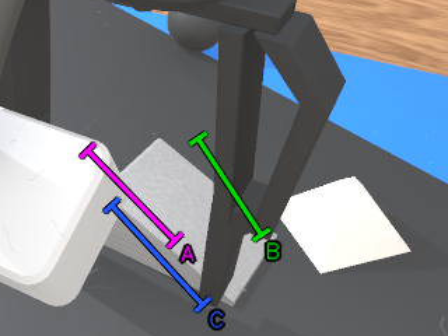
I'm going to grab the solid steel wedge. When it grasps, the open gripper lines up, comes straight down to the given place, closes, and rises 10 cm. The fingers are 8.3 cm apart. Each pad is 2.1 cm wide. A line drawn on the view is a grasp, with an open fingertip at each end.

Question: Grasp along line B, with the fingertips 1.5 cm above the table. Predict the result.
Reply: It slips out of the fingers as they lift.
